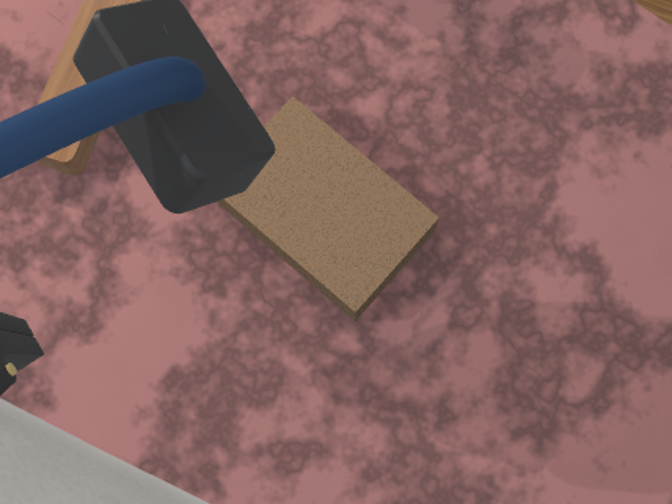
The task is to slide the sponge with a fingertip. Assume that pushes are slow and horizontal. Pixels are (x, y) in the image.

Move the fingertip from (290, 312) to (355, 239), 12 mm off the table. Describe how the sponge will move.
It slides, and turns counterclockwise by about 30° (seen from above).
